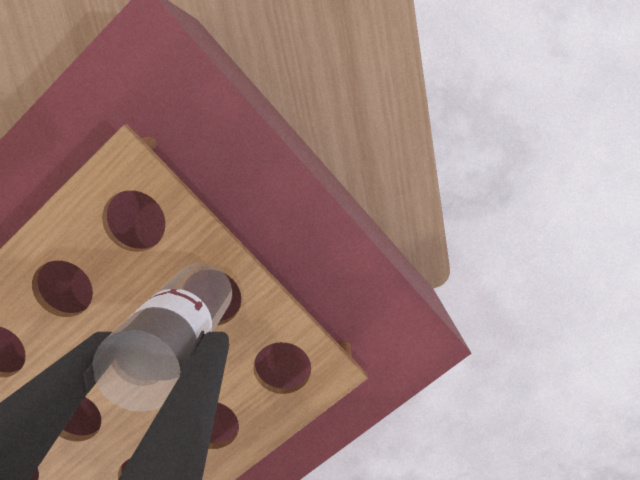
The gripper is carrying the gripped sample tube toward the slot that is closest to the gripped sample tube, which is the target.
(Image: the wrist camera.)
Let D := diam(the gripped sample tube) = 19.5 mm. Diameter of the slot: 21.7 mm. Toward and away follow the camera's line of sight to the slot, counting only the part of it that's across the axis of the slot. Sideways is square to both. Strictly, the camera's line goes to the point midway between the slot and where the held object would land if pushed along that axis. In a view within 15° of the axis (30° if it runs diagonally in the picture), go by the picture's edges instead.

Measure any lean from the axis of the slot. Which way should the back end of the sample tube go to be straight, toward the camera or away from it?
Away from the camera, by 2°.
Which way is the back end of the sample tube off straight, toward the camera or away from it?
Toward the camera, by 2°.
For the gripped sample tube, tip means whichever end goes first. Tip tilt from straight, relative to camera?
2° away from the camera.
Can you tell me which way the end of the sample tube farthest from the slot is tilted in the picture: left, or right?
Left
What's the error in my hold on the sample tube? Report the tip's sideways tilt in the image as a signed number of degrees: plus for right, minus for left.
3°
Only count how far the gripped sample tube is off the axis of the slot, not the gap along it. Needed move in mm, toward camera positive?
-7.1 mm
